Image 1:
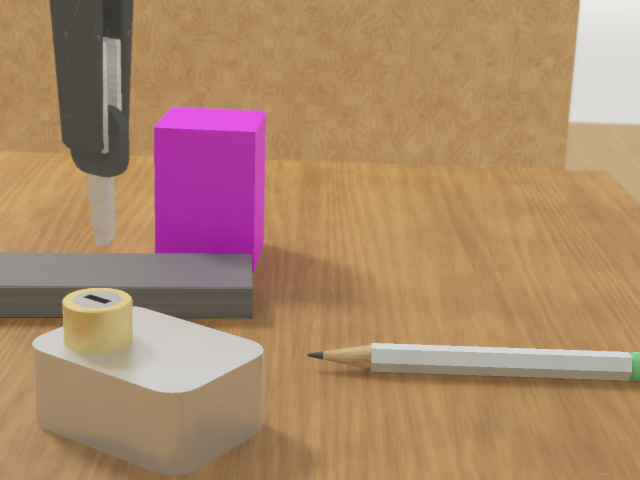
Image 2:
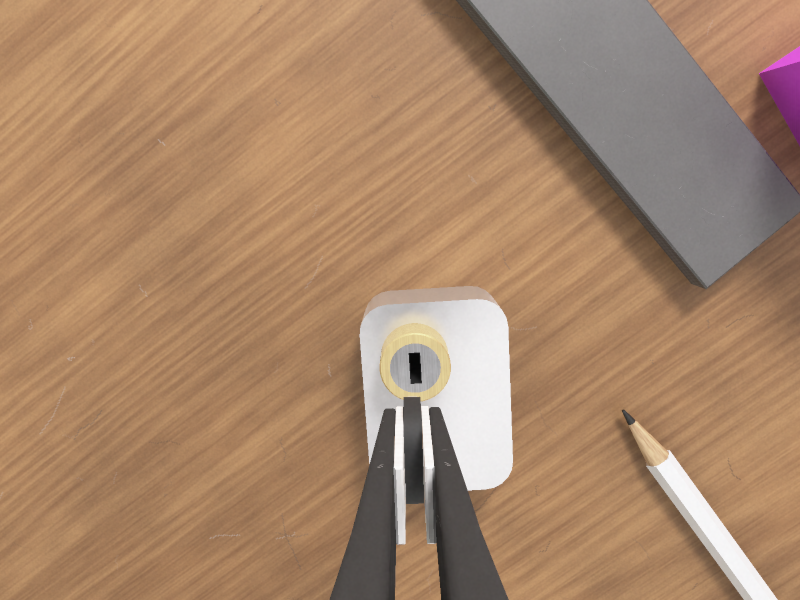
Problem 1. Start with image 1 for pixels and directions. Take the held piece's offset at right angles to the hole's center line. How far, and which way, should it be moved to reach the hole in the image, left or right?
1.6 mm left
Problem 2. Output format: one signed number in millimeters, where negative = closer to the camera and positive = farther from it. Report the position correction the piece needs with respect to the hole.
3.5
